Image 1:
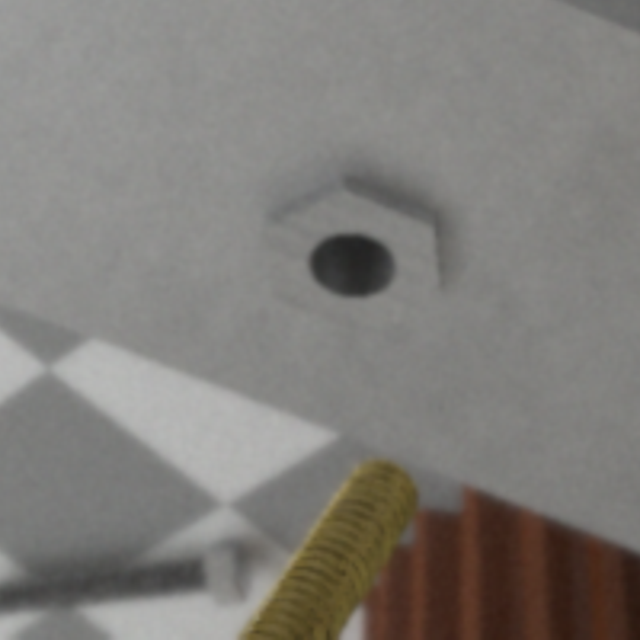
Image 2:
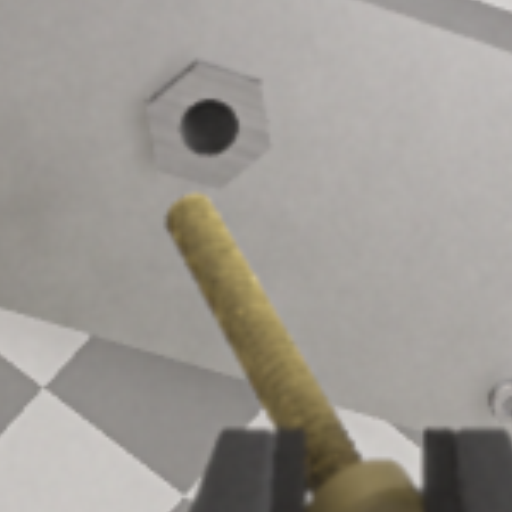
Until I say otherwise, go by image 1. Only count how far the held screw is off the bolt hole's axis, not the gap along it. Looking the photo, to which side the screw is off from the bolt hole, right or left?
Right

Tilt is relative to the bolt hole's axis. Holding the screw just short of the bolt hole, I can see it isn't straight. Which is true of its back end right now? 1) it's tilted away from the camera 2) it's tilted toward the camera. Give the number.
2

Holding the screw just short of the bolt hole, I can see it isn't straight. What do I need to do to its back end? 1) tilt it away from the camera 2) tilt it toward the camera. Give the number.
1

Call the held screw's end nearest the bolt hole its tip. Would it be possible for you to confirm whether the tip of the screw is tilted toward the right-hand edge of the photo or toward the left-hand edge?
It is tilted toward the right-hand edge.

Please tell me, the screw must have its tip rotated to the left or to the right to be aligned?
To the left.
